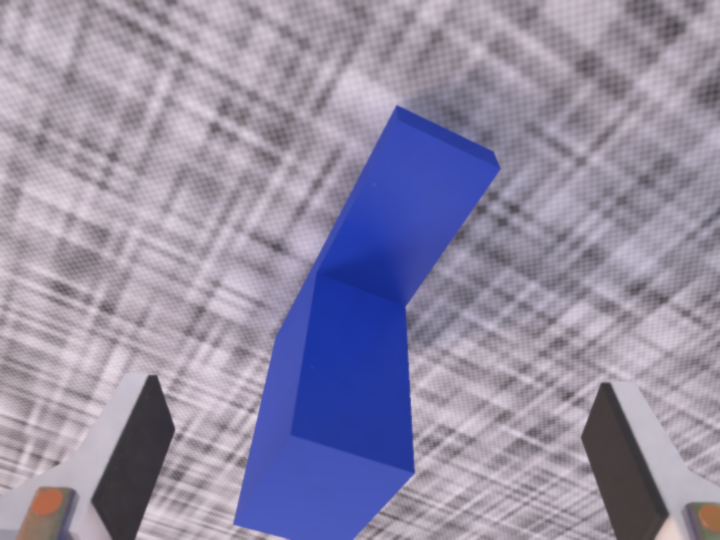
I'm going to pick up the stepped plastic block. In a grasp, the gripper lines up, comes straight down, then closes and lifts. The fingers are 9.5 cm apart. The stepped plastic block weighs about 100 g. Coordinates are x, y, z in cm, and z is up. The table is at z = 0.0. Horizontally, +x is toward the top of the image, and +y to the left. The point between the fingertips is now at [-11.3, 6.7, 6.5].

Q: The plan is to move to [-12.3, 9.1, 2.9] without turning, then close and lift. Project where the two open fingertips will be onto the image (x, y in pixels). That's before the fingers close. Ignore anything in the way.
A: [133, 327] and [457, 331]

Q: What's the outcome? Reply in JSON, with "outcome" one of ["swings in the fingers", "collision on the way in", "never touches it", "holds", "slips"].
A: {"outcome": "holds"}

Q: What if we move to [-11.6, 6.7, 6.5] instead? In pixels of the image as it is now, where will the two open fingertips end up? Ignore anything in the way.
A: [170, 411] and [585, 419]

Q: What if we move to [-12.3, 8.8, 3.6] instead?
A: [136, 344] and [474, 349]

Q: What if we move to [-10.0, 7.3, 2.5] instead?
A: [184, 258] and [535, 261]
